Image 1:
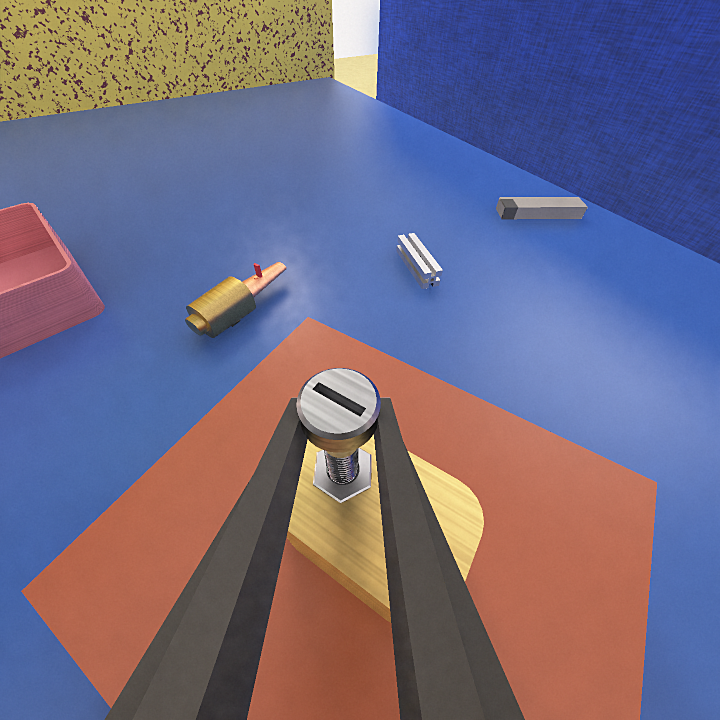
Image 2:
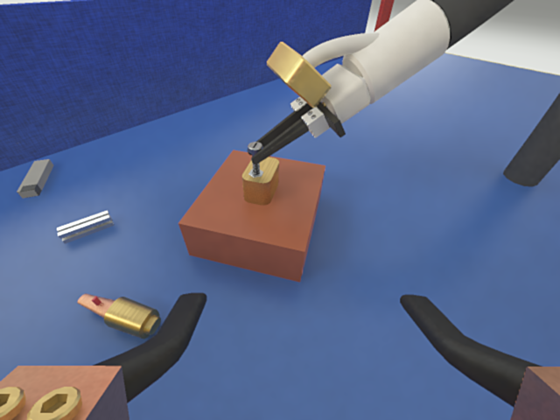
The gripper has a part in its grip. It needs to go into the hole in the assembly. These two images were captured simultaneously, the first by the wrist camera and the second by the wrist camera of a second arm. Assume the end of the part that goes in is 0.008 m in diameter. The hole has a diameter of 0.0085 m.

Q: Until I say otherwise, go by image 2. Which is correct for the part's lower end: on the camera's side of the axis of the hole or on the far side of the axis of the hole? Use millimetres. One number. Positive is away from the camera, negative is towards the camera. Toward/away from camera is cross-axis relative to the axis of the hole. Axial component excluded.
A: 0
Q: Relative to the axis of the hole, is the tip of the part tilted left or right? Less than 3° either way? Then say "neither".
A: neither
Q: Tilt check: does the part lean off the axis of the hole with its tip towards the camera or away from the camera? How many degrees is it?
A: 0°
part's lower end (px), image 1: (342, 468)
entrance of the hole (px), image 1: (342, 468)
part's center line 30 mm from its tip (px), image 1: (339, 408)
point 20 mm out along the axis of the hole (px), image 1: (340, 432)
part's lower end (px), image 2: (256, 172)
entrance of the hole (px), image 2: (256, 172)
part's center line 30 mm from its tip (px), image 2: (255, 148)
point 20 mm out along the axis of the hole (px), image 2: (255, 156)
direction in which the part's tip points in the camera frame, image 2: [-0.03, 0.73, 0.69]
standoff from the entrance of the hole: 0 mm
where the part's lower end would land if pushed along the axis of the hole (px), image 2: (256, 172)
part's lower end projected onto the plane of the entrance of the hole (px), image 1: (342, 469)
